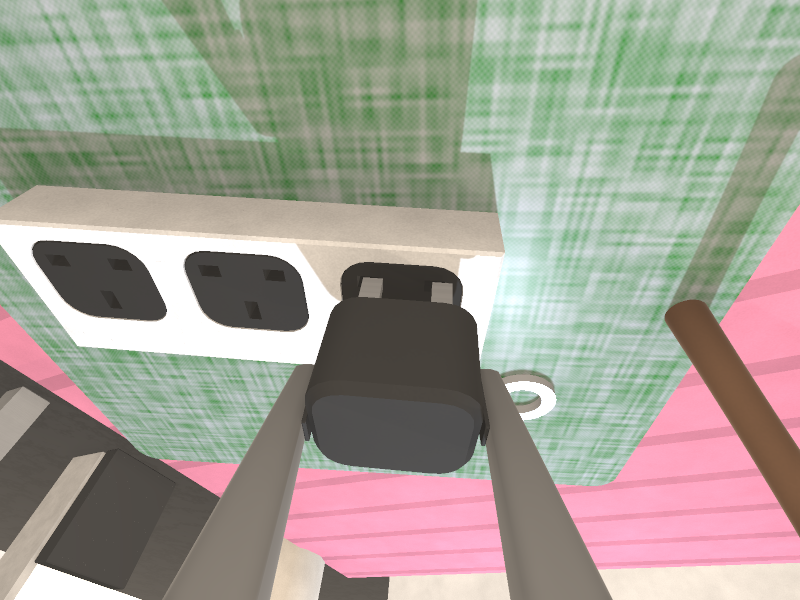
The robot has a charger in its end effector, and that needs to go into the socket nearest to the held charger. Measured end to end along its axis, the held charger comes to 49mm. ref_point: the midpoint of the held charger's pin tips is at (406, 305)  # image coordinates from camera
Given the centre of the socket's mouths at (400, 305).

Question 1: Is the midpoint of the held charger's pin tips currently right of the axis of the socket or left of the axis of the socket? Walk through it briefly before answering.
Tip at (406, 305), socket at (400, 305)
Gap along the axis ≈ 1.5 mm
Pushed straight in, it lands at (406, 302)
Its miss has a component of 5.9 px right
Scale that way ≈ 2.93 px/mm
Offset = 5.9 / 2.93 = 2.0 mm
Answer: right
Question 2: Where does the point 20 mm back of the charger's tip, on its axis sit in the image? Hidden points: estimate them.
(401, 350)
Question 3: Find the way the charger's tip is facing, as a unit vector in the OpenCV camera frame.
[0.09, -0.66, 0.74]
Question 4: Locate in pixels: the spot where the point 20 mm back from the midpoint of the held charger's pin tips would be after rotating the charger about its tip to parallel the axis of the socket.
(401, 350)
